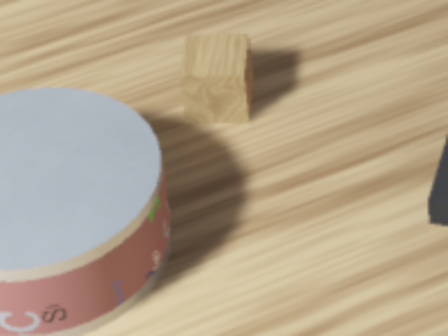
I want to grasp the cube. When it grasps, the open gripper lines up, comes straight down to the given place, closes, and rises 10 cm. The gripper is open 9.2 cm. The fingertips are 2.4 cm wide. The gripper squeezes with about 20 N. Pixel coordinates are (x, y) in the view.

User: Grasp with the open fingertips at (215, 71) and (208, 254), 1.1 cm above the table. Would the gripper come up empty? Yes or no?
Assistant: Yes
